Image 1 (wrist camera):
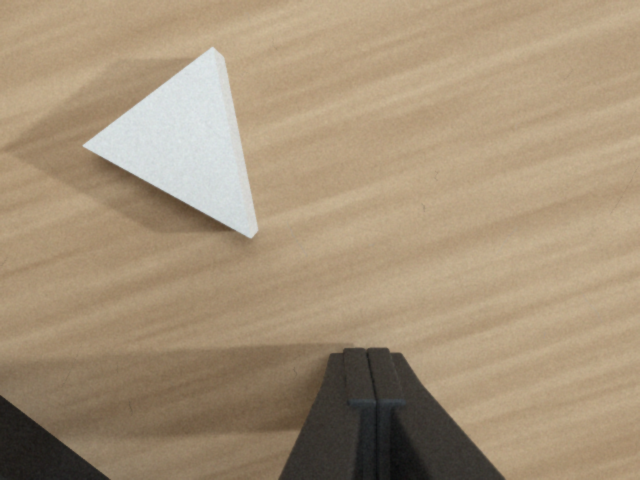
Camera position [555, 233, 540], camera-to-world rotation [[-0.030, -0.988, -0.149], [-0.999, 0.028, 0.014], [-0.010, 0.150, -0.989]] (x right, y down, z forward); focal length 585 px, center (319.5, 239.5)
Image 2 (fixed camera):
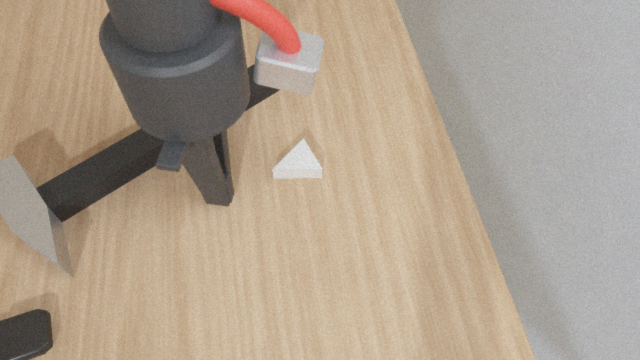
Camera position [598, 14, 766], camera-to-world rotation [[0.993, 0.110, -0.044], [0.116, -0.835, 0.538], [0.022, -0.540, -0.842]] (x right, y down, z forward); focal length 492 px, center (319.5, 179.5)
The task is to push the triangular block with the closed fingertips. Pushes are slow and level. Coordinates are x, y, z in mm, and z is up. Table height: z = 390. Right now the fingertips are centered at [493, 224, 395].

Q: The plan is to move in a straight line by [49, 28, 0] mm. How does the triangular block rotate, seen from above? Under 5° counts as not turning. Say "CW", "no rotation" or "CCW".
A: no rotation

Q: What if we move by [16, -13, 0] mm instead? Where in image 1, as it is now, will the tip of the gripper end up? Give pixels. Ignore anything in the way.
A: [415, 331]

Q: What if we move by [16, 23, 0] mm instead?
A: [275, 333]

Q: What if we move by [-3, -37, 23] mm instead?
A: [540, 439]

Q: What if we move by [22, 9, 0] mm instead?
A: [327, 311]
